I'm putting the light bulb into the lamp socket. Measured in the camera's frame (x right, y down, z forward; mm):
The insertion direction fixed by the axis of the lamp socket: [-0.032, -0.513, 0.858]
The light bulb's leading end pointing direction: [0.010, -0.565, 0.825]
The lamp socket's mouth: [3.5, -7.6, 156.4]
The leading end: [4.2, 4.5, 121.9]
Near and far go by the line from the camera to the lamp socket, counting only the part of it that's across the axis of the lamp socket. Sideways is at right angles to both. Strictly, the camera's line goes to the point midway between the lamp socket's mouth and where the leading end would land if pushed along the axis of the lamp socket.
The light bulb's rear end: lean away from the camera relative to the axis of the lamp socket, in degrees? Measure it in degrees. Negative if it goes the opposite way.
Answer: 3
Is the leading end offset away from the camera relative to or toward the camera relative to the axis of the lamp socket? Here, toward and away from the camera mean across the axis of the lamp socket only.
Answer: toward
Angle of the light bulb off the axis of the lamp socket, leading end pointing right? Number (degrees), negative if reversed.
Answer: 3
